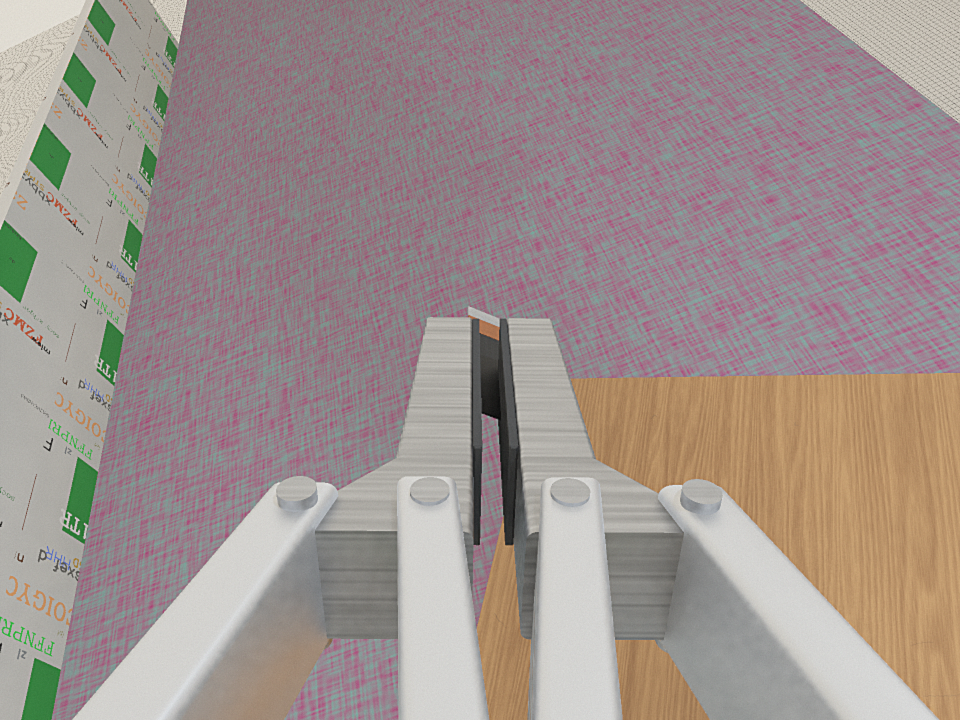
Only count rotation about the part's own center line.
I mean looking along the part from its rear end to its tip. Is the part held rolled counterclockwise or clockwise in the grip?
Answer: clockwise
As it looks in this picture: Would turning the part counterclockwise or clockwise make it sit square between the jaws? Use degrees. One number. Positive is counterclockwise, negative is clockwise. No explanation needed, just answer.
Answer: 23
